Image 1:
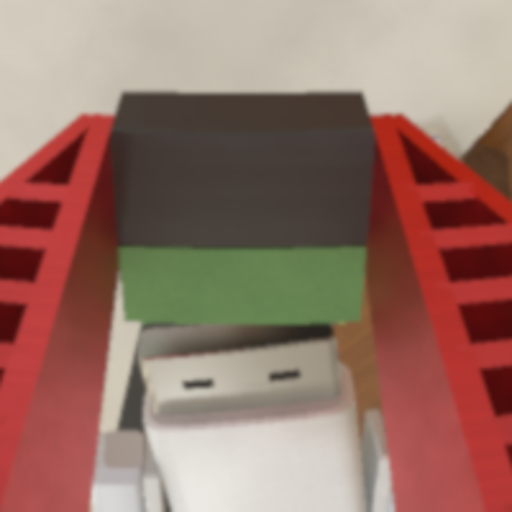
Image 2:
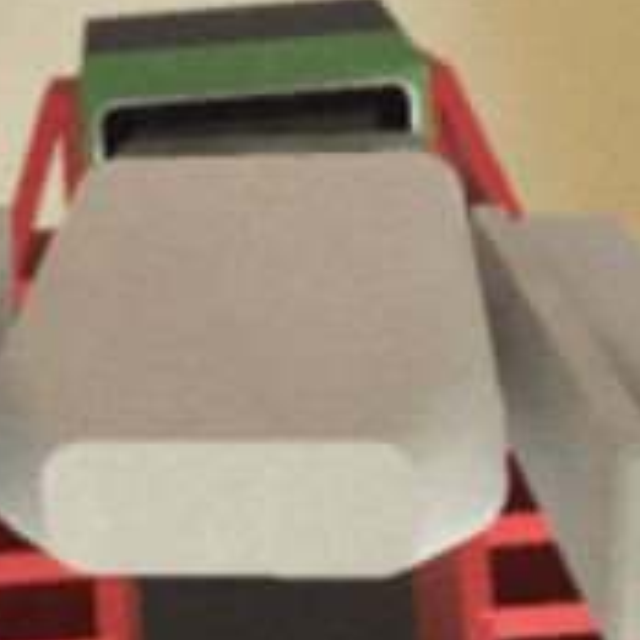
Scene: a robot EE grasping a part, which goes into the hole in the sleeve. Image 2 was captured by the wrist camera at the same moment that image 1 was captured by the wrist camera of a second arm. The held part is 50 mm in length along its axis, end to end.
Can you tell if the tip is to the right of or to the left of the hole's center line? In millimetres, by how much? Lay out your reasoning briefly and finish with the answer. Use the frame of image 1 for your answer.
Tip at [235, 335], hole at [242, 301]
Gap along the axis ≈ 4.2 mm
Pushed straight in, it lands at [235, 311]
Its miss has a component of 7.1 px to the left
Scale that way ≈ 8.14 px/mm
Offset = 7.1 / 8.14 = 0.9 mm
=> left, 0.9 mm

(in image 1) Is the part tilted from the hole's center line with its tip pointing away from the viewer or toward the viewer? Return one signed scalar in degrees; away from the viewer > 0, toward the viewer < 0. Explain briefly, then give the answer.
Tip at [235, 335]
30 mm back along its center line: [264, 479]
If it were straight, that would be at [236, 478]
The difference has a component of 2.8 px toward the viewer
At about 5.02 px/mm, that's 2.8 / 5.02 = 0.6 mm
Its tail end leans asin(0.6 / 30) = 1° that way, so its tip points away from the viewer
=> 1

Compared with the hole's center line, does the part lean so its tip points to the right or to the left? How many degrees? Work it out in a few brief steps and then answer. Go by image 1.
Tip at [235, 335]
30 mm back along its center line: [264, 479]
If it were straight, that would be at [236, 478]
The difference has a component of 28.6 px to the right
At about 7.01 px/mm, that's 28.6 / 7.01 = 4.1 mm
Its tail end leans asin(4.1 / 30) = 8° that way, so its tip points to the left
=> left, 8 degrees

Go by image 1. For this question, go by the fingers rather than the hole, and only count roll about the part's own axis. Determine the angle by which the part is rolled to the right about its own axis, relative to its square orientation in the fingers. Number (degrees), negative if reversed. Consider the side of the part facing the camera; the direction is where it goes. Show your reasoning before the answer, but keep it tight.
Across its tip, its midline runs from [138, 343] to [333, 323]
Square in the fingers, that would run from [138, 348] to [332, 318]
So it's rolled about 4° to the left
=> -4

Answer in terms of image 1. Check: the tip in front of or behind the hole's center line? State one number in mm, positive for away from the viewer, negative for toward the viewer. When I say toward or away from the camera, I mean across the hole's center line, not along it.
-1.9

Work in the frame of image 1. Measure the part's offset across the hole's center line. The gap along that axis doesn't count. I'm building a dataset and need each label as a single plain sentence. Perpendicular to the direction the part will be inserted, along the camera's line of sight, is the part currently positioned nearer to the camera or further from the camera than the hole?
It is positioned nearer to the camera.
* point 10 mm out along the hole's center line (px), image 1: [242, 357]
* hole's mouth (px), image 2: [257, 134]
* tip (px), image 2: [274, 172]
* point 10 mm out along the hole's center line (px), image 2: [268, 172]
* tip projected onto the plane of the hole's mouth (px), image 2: [269, 156]
